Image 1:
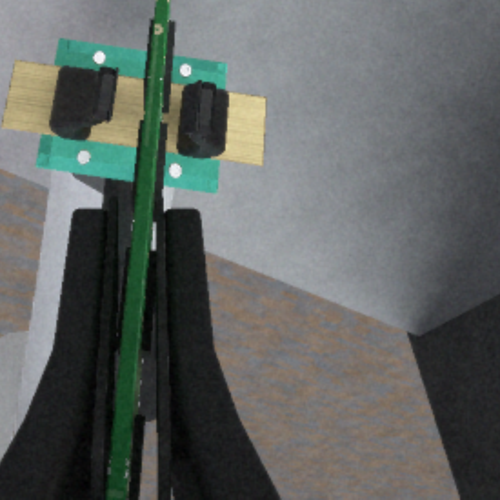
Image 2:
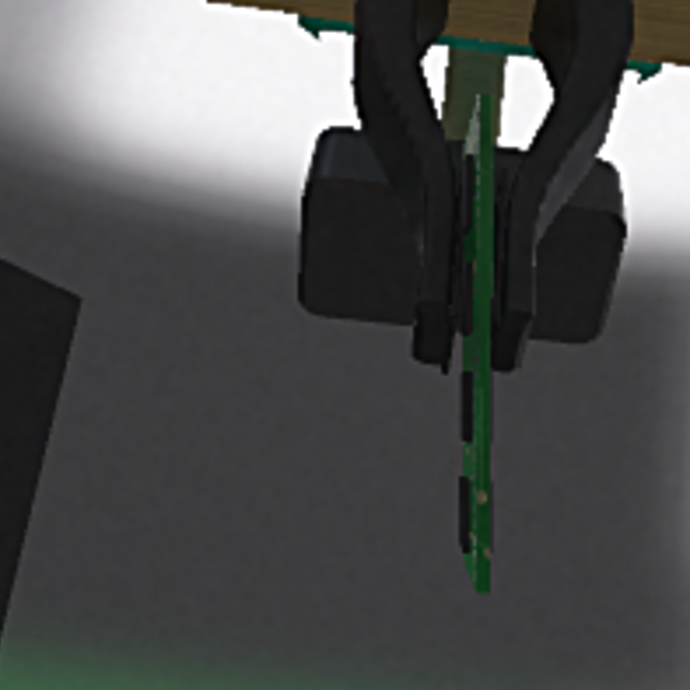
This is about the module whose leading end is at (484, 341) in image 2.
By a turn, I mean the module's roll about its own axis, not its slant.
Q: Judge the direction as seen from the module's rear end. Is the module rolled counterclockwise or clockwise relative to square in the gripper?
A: clockwise
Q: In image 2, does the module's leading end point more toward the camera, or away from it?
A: toward
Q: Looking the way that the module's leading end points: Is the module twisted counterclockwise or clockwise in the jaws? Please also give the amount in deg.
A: clockwise, 6 deg
